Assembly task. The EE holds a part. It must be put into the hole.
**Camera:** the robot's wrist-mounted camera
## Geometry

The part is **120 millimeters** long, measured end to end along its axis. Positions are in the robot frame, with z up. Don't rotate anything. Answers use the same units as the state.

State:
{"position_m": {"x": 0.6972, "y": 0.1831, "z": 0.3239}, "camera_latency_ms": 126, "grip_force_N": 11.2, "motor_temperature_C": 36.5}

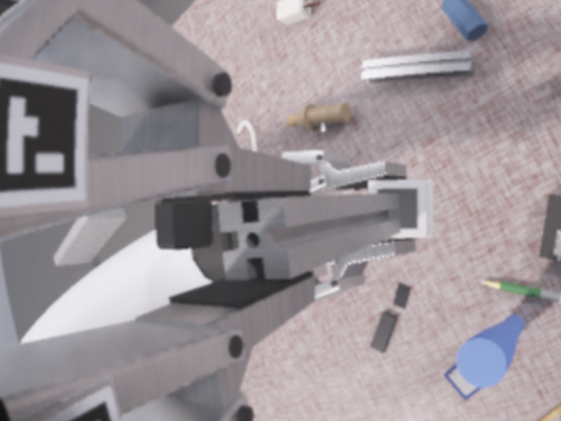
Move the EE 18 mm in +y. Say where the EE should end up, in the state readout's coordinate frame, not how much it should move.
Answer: {"x": 0.6972, "y": 0.2011, "z": 0.3239}
